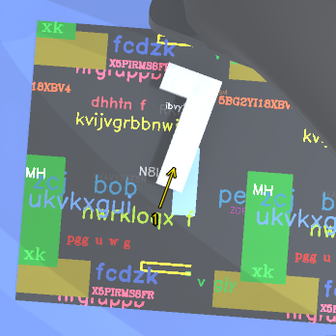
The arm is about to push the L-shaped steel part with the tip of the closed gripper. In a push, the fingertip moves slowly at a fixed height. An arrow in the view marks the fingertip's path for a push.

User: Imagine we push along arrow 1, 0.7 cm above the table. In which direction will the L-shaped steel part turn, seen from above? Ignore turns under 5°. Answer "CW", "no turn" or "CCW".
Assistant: no turn
